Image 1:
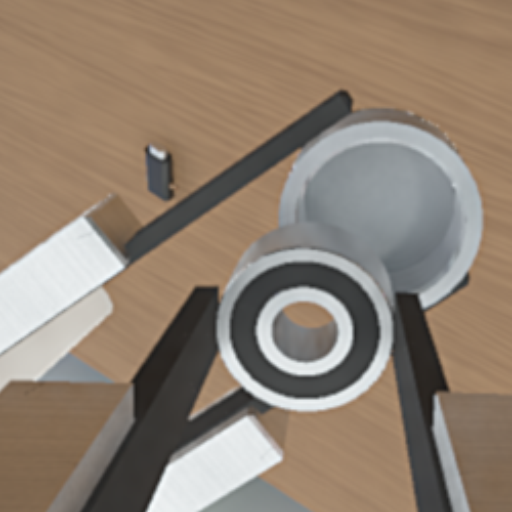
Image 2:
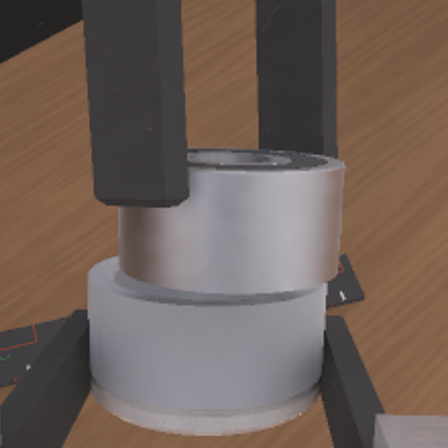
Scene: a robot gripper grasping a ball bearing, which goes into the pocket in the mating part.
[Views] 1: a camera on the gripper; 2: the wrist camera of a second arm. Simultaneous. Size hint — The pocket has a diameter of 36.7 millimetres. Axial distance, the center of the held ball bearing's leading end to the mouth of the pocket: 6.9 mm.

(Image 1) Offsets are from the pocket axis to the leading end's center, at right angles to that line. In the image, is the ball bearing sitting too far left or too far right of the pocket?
Left
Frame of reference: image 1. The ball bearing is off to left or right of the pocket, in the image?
Left
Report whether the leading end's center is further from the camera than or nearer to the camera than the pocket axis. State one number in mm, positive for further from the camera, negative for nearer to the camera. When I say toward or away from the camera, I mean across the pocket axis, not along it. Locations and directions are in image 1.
16.8
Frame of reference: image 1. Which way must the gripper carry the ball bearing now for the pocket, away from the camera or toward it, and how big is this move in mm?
Toward the camera, 16.8 mm.
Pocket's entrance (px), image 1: (380, 223)
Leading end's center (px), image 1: (311, 299)
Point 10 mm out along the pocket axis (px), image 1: (380, 237)
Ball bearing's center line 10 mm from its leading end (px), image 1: (307, 317)
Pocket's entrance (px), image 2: (209, 272)
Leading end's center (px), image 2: (229, 264)
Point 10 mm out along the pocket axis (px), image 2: (210, 221)
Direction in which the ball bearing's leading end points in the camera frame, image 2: [-0.04, 0.97, 0.26]
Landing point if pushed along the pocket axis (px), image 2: (228, 304)
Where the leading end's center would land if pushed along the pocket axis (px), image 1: (313, 288)
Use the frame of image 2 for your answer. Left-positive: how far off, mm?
-3.6 mm
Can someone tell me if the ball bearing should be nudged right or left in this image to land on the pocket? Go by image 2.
It should be nudged left.
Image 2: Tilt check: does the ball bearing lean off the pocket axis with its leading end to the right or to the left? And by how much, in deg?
0.0°
